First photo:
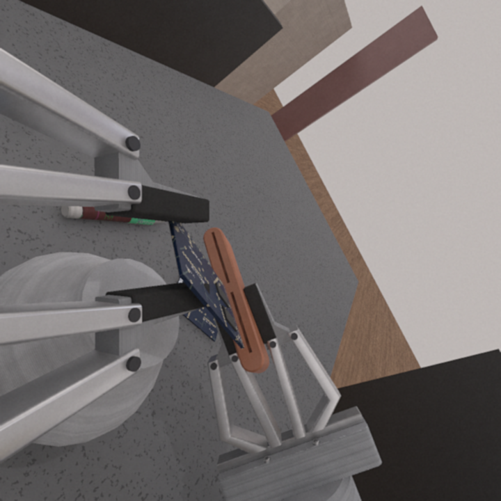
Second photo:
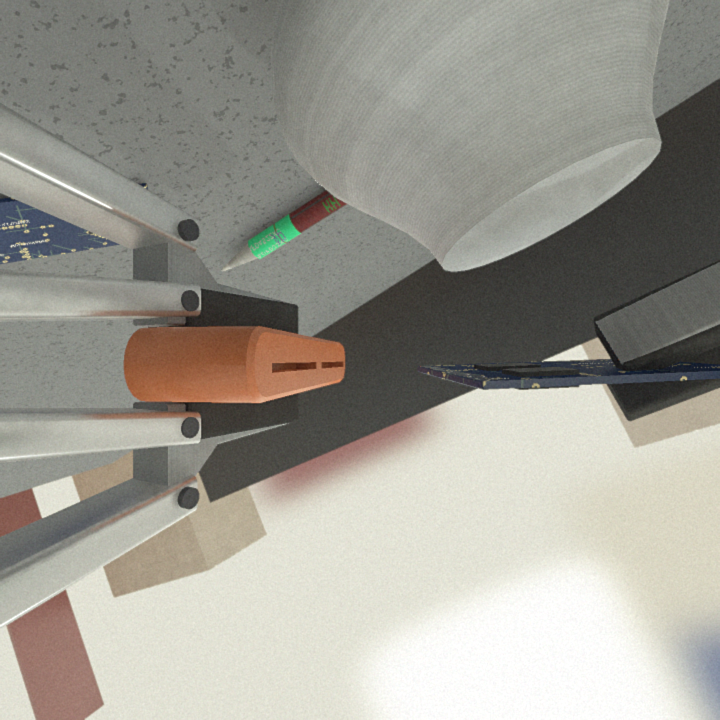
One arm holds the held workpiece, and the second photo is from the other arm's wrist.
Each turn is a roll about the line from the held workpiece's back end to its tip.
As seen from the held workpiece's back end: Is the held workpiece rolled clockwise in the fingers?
no
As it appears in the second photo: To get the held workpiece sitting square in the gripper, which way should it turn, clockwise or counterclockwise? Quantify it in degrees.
32° counterclockwise
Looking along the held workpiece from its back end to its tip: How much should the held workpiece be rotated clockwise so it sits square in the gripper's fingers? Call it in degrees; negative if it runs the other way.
32
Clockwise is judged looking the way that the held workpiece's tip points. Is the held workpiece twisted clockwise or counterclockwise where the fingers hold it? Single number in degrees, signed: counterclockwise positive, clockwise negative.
32
